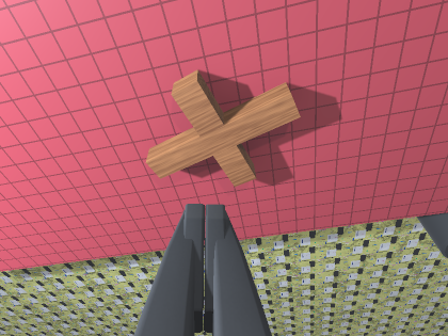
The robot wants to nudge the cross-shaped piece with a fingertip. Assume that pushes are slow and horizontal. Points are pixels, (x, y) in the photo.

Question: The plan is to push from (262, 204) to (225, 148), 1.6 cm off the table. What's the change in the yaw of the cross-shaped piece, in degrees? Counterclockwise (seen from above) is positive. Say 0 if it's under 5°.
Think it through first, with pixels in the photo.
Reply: In the photo, it goes mostly up.
The center of mass is at (218, 134).
The push's line passes through the center of mass.
Pushing up, through the center of mass, slides it with almost no turn.
Answer: 0
